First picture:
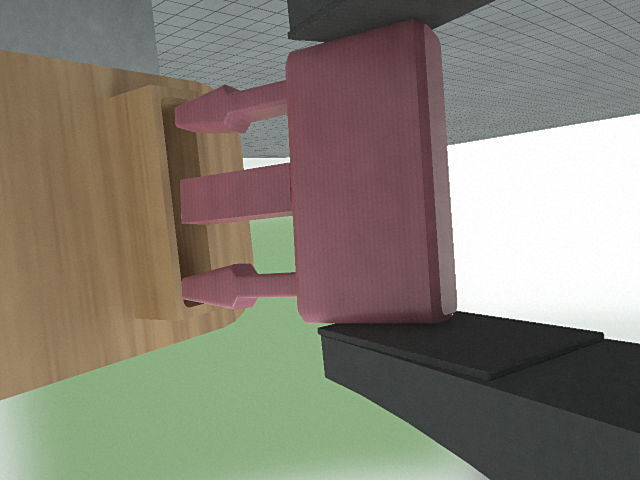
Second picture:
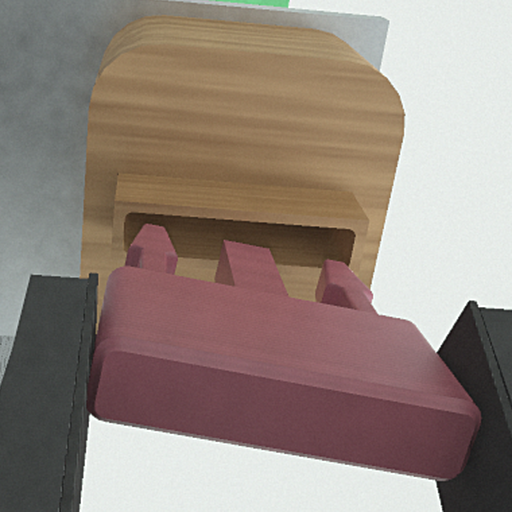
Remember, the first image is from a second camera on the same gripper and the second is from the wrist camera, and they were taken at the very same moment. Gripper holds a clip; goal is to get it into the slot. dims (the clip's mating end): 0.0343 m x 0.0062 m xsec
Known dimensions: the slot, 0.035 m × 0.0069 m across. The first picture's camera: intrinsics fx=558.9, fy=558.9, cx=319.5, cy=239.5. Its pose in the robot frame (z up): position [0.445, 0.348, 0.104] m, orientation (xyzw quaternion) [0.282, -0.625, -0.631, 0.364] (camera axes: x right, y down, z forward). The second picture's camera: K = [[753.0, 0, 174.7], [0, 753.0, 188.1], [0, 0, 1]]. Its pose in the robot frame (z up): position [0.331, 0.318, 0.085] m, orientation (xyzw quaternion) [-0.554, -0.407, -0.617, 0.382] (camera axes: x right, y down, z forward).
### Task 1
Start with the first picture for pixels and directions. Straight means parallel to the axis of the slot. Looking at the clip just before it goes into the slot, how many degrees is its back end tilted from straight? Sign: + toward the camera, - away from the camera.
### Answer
-7.2°
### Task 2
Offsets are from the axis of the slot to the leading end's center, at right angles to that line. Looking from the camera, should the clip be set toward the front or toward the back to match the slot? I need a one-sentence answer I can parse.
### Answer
It should be set toward the back.
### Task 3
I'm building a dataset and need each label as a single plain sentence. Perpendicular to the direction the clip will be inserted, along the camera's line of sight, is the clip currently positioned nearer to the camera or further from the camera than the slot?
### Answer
It is positioned nearer to the camera.
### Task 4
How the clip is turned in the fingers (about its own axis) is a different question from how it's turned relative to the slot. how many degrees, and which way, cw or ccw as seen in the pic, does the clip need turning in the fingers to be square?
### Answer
6.8° ccw
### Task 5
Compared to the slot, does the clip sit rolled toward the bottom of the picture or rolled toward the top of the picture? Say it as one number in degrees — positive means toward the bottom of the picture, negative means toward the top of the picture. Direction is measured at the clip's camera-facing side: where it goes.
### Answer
-6.8
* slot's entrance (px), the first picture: (188, 202)
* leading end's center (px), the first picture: (191, 203)
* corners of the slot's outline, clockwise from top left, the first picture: (159, 95), (192, 100), (214, 300), (184, 308)
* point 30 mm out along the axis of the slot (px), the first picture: (335, 184)
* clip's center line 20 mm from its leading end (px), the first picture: (296, 189)
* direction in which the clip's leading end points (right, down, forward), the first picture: [-0.88, 0.07, 0.48]
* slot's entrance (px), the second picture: (239, 241)
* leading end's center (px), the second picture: (241, 262)
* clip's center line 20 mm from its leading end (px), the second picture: (258, 320)
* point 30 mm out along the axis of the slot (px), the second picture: (264, 357)
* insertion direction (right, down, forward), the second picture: [-0.02, -0.38, 0.93]
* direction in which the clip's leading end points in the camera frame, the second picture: [-0.02, -0.26, 0.97]
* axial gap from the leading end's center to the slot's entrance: 0.0030 m
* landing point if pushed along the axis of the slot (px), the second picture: (239, 253)
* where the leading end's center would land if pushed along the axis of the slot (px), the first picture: (179, 204)
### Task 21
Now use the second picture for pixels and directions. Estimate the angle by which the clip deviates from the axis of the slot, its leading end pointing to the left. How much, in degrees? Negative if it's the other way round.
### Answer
1.6
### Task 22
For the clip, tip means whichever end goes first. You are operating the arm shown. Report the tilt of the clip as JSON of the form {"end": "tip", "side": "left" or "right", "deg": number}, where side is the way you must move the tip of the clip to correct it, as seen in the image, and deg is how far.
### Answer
{"end": "tip", "side": "right", "deg": 1.6}
